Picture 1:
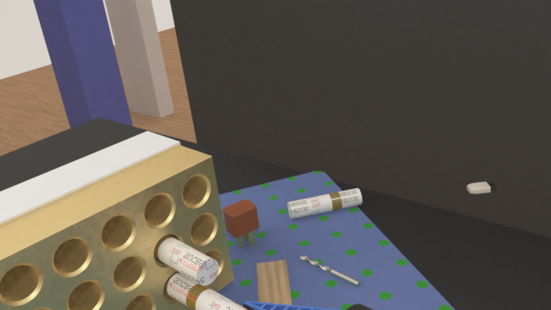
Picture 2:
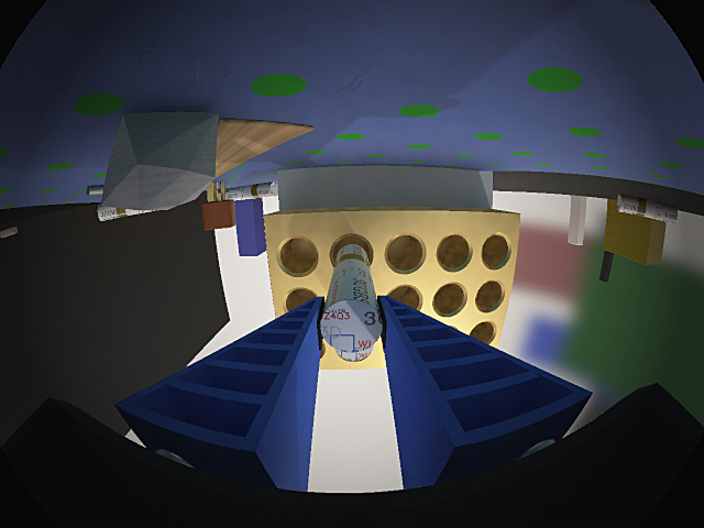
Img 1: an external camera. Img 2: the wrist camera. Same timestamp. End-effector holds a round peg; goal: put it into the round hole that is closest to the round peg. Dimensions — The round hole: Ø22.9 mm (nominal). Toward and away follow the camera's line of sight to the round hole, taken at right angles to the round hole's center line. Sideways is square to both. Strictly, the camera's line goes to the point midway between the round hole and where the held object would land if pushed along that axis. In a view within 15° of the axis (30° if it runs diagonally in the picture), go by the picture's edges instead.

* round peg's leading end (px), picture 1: (177, 284)
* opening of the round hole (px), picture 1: (177, 287)
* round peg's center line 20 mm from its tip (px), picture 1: (193, 294)
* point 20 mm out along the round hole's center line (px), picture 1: (193, 297)
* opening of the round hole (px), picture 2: (351, 255)
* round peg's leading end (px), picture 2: (352, 259)
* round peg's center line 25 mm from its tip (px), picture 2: (351, 272)
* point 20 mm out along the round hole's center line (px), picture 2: (352, 264)
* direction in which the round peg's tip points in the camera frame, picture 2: [0.02, -0.25, 0.97]
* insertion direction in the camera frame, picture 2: [0.00, -0.25, 0.97]
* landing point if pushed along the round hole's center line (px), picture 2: (352, 259)
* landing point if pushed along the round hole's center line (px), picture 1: (176, 284)
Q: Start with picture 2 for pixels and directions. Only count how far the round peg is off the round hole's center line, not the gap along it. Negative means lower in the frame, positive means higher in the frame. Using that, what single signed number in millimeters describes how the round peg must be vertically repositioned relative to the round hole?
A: +2.5 mm
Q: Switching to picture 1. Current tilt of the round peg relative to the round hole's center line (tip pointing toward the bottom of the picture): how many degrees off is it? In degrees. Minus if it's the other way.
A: 1
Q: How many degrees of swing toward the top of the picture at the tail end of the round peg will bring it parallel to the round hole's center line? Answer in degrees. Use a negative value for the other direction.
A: -1
